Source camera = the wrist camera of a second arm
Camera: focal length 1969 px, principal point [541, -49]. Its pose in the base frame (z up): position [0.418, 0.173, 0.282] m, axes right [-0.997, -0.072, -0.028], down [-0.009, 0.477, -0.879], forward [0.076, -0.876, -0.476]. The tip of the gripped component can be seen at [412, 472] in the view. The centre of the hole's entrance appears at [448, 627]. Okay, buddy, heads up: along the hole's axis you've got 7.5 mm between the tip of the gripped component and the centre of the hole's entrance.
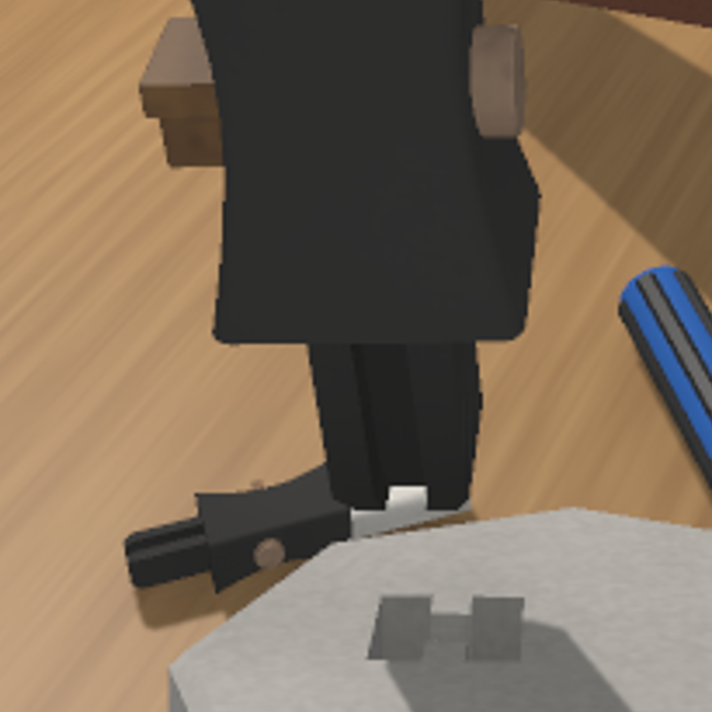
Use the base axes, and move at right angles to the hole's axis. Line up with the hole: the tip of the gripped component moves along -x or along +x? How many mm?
-x, 2.3 mm
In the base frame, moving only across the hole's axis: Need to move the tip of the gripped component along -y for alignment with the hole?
No
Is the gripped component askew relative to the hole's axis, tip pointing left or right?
Right
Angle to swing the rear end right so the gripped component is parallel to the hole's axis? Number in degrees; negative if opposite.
5.5
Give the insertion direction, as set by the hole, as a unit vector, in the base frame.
[0.00, 0.39, -0.92]
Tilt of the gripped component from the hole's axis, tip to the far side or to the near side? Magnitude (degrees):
Far side, 23.7°
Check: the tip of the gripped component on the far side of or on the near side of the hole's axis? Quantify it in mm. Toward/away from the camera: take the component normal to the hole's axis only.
Far side, 3.2 mm
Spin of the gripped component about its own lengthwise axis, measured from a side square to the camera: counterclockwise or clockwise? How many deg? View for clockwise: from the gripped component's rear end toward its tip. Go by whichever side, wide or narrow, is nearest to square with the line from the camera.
Clockwise, 12.9°
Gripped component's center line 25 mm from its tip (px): [360, 95]
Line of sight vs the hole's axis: 65.6°
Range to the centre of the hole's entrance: 11.3 cm
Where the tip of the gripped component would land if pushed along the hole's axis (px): [413, 603]
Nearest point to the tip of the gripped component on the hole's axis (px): [447, 492]
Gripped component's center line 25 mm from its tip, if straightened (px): [410, 23]
